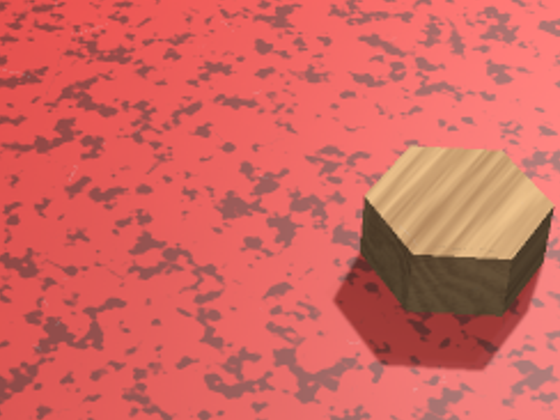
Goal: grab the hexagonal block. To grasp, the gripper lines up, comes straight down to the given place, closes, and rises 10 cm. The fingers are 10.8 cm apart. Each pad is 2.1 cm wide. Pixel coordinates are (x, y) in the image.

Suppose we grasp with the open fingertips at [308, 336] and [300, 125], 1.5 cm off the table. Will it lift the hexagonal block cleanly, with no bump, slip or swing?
No.
